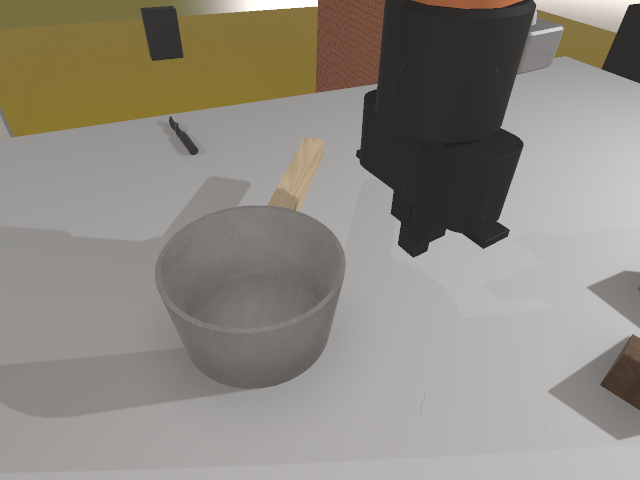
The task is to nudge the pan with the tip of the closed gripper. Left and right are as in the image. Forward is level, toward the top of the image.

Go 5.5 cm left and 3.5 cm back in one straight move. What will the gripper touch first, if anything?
The pan
